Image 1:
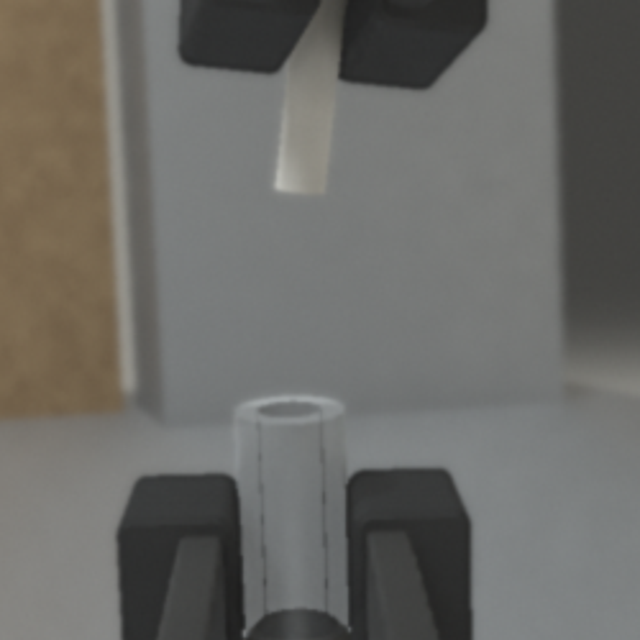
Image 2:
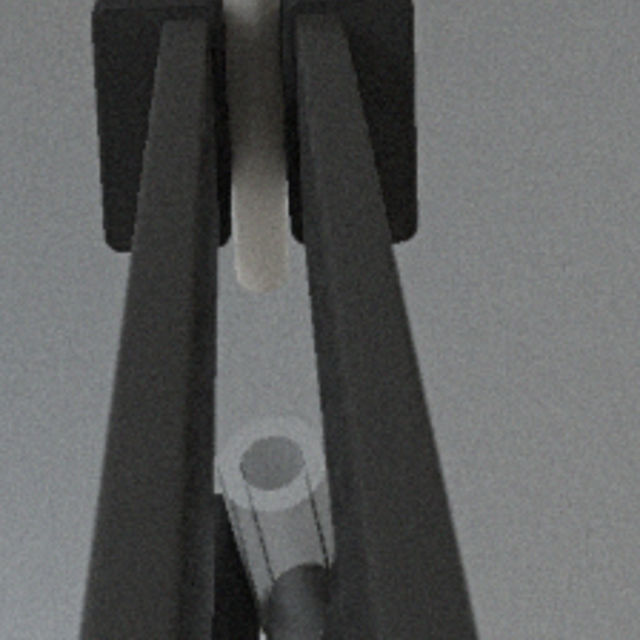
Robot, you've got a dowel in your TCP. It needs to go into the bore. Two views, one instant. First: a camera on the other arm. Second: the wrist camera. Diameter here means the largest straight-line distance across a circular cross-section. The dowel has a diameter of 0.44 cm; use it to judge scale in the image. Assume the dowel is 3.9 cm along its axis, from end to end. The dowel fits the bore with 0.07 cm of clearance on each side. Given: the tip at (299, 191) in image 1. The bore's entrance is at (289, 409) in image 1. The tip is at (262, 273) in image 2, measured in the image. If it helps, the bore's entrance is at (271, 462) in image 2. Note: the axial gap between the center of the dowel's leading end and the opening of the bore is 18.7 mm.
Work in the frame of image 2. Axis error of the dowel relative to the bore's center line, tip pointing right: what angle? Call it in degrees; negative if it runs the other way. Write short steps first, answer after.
Tip at (262, 273)
20 mm back along its center line: (255, 95)
If it were straight, that would be at (219, 96)
The difference has a component of 34.4 px right
At about 12.67 px/mm, that's 34.4 / 12.67 = 2.7 mm
Its back end leans asin(2.7 / 20) = 8° that way, so its tip points left
Answer: -8

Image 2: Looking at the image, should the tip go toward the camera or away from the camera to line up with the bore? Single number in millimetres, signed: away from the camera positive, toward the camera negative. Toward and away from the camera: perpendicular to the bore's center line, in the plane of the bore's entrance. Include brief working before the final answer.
Image 2: tip at (262, 273), bore at (271, 462)
Image 1: tip at (299, 191), bore at (289, 409)
Let g be the gap along the axis, d the offset away from image 2's camera, and s the offset to the right in image 2
s ≈ 3.2 mm
In image 2 it looks 14.9 mm out along the axis: 0.62 g + 0.78 d - 0.01 s = 14.9
In image 1 it looks 19.3 mm out along the axis: 0.97 g + 0.24 d + 0.08 s = 19.3
Solving: g = 18.5 mm, d = 4.4 mm
Answer: -4.4

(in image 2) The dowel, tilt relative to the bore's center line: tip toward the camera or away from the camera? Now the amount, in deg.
2 deg away
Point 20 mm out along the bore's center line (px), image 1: (281, 182)
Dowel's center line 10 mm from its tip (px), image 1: (312, 76)
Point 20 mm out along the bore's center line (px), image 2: (231, 308)
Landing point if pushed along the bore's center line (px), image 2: (297, 415)
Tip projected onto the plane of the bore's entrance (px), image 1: (306, 394)
